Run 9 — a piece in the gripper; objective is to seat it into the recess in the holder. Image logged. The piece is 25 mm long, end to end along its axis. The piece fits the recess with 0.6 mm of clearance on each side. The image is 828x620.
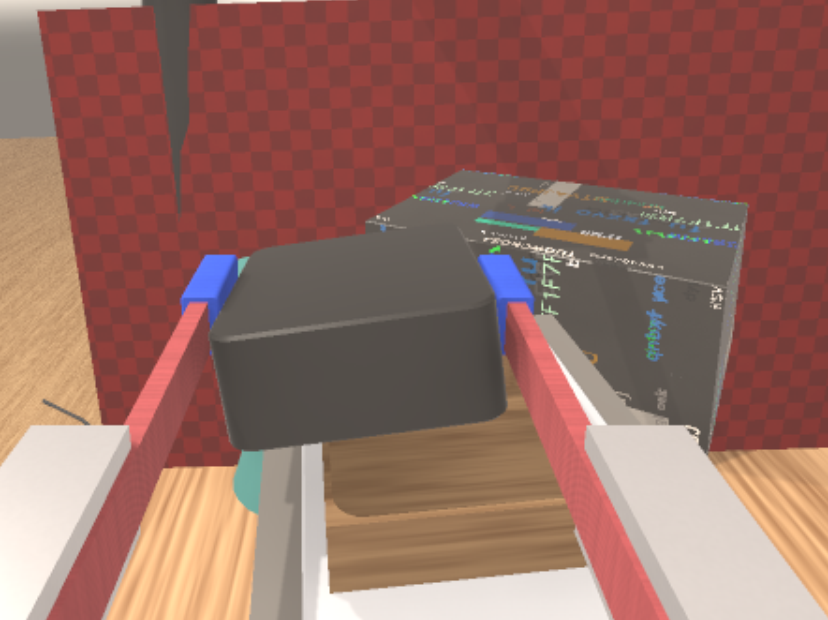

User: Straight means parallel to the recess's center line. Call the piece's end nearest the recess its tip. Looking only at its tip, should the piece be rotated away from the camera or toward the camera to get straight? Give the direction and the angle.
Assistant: Away from the camera, 3°

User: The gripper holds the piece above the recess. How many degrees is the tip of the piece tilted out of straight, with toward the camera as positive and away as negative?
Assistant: +3°

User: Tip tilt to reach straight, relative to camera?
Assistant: 3° away from the camera.

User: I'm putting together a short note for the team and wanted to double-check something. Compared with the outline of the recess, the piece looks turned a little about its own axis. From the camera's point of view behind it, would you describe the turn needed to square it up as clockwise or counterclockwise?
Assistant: Counterclockwise

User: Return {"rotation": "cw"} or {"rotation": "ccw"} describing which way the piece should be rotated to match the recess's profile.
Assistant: {"rotation": "ccw"}

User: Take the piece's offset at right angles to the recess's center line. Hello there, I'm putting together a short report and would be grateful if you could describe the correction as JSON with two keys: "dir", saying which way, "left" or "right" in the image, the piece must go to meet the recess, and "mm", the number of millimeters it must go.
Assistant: {"dir": "right", "mm": 19.0}

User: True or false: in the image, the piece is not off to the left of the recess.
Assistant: False

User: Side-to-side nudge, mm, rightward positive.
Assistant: 19.0 mm

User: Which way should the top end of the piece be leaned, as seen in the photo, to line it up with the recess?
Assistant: Right

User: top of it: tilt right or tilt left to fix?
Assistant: right
